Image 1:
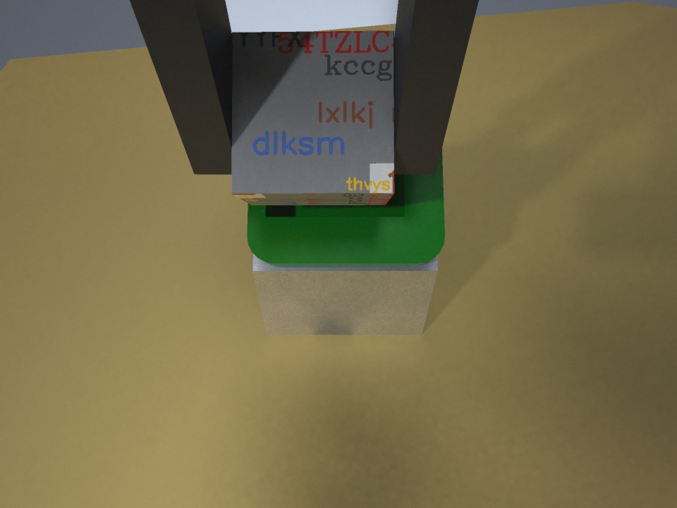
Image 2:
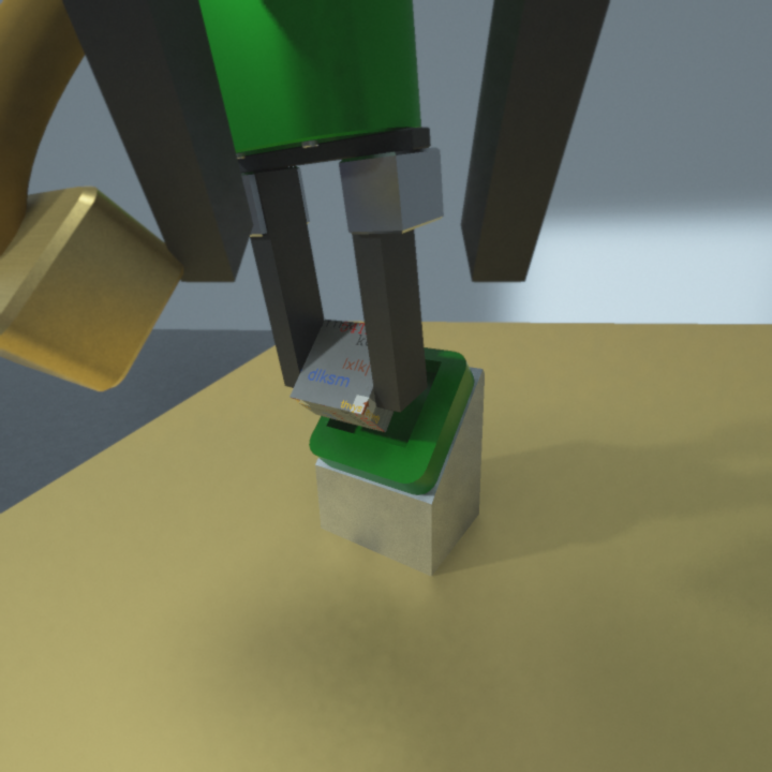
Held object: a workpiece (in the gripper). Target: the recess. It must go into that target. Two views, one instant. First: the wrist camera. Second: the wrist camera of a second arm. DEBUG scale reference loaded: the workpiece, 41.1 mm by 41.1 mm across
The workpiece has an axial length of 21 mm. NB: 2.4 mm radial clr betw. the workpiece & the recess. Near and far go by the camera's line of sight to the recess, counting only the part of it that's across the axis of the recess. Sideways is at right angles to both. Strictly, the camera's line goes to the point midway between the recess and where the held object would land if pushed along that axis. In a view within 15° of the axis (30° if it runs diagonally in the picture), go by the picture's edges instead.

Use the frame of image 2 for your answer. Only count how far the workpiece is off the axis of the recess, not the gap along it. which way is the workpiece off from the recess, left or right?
left
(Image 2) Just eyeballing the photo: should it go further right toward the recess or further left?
It should go further right.
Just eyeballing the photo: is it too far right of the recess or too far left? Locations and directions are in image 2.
It's too far left.
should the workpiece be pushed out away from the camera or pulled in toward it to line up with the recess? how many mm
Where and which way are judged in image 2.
pulled in toward the camera, 4.0 mm
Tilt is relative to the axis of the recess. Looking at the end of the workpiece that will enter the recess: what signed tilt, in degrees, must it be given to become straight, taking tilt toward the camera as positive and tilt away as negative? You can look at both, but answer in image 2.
3°
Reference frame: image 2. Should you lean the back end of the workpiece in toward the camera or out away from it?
away
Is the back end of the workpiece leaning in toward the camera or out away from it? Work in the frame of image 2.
toward
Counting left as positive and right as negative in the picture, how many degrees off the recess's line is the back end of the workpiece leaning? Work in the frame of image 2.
6°
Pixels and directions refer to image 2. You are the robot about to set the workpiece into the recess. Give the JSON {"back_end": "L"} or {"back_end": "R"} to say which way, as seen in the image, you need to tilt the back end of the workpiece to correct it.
{"back_end": "R"}
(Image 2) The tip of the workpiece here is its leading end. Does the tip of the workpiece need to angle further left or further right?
Further left
